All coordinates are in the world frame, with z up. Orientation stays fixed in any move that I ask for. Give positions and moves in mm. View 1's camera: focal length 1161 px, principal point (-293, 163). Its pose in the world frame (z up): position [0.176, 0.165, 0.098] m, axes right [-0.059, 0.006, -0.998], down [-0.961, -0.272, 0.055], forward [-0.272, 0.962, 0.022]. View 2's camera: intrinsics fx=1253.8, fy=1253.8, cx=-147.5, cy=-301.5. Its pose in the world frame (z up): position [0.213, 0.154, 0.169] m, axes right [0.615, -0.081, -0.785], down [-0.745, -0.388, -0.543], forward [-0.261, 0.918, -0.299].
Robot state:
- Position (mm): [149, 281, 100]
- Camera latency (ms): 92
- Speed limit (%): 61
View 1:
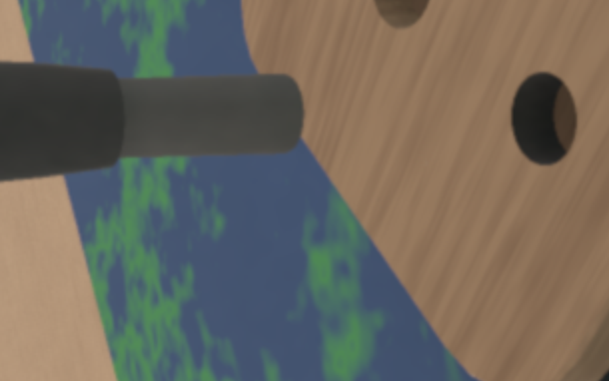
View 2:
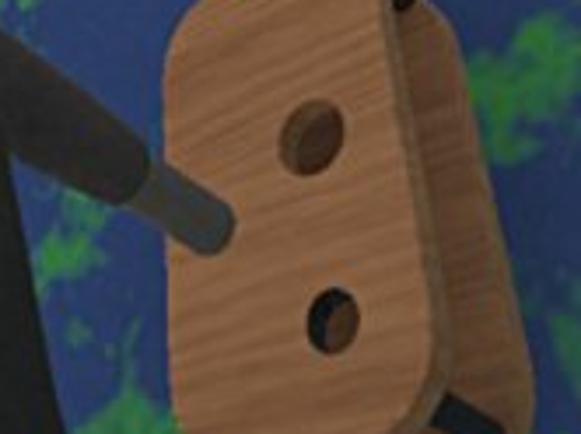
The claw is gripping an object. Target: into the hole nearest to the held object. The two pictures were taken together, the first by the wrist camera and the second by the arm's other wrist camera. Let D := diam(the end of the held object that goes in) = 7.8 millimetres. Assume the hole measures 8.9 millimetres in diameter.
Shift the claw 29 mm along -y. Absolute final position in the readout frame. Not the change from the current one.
[149, 252, 100]

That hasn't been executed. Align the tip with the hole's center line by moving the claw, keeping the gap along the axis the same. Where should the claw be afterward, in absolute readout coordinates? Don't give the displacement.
[148, 278, 100]

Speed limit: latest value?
61%
